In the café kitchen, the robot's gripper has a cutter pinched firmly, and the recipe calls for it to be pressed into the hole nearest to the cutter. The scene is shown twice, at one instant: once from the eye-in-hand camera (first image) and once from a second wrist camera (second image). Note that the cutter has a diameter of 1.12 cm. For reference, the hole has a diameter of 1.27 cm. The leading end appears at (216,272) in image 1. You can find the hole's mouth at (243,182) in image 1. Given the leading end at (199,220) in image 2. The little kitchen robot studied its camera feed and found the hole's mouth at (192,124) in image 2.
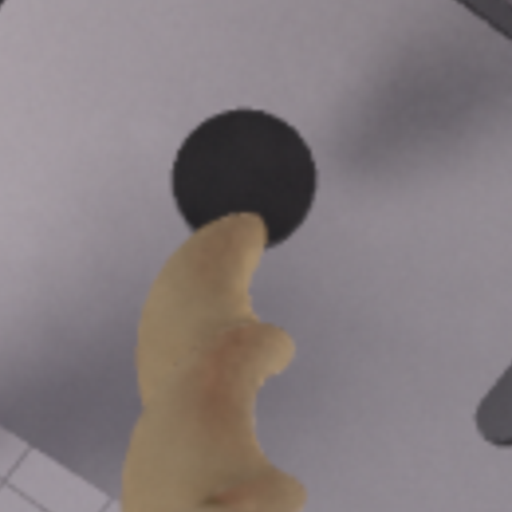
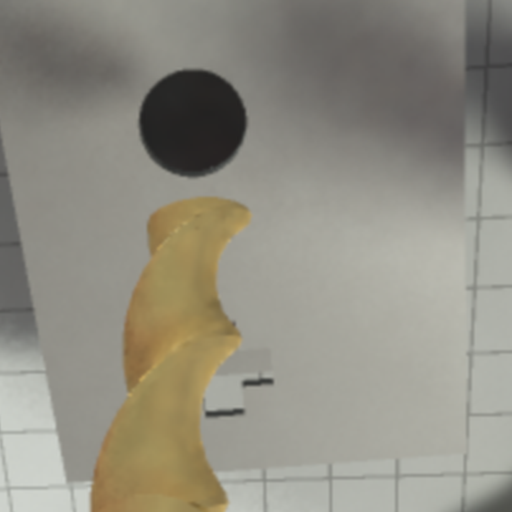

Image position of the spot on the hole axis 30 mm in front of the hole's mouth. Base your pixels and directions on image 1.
(248,284)
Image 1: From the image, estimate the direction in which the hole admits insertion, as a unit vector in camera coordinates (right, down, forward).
[0.01, -0.44, 0.90]
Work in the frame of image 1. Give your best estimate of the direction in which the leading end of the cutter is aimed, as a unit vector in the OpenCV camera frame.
[0.01, -0.44, 0.90]
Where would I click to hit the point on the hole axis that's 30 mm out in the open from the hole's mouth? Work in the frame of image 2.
(175,226)
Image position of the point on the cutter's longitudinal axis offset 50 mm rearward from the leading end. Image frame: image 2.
(163,468)
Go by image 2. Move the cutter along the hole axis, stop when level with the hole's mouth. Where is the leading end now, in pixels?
(210,136)
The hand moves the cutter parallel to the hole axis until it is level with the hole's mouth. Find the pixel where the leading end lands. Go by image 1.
(215,189)
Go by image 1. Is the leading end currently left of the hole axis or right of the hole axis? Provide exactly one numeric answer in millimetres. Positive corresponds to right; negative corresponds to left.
-2
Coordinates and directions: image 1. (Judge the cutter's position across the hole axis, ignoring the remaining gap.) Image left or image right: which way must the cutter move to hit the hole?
Image right
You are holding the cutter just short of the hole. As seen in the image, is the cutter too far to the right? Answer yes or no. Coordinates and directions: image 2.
Yes
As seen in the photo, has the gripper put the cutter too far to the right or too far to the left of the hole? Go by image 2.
It has put it too far to the right.
